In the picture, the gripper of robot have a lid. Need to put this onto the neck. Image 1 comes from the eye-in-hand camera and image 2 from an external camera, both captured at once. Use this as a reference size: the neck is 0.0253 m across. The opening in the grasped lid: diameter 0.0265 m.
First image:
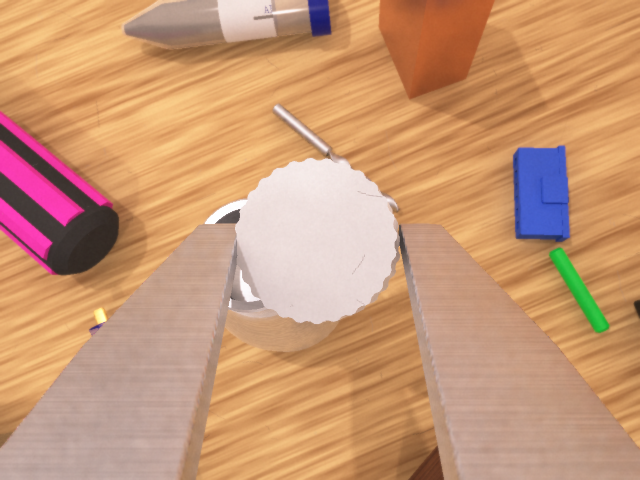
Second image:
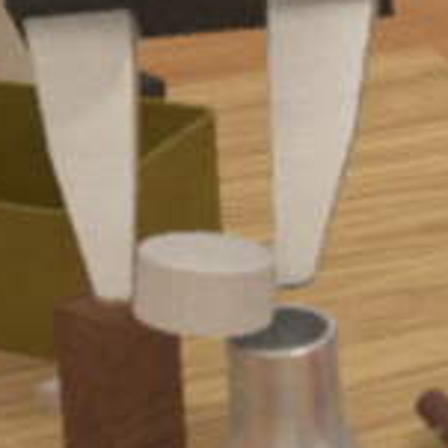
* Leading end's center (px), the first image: [326, 244]
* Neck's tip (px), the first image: [248, 253]
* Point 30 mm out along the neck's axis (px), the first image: [214, 221]
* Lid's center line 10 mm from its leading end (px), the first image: [317, 241]
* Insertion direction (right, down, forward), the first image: [0.07, 0.20, 0.98]
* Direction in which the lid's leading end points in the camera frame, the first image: [0.18, 0.07, 0.98]
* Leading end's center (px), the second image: [203, 314]
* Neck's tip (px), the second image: [282, 328]
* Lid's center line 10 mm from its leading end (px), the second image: [206, 270]
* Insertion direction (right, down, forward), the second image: [0.03, 0.96, 0.29]
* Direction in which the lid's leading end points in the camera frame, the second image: [-0.09, 0.98, 0.16]
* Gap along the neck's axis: 4.2 mm
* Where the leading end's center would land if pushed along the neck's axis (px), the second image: [204, 331]
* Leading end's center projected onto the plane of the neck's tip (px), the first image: [327, 248]
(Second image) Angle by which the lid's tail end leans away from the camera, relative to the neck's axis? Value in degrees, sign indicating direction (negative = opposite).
+7
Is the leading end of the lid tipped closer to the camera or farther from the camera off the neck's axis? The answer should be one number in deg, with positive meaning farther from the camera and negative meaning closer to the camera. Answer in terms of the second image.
-7
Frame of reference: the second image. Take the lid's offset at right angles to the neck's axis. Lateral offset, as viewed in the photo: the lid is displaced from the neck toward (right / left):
Left
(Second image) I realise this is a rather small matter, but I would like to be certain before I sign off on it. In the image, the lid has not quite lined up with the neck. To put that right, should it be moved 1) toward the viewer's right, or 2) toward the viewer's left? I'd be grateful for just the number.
1
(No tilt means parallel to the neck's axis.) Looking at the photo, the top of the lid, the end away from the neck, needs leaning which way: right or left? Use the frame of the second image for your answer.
left
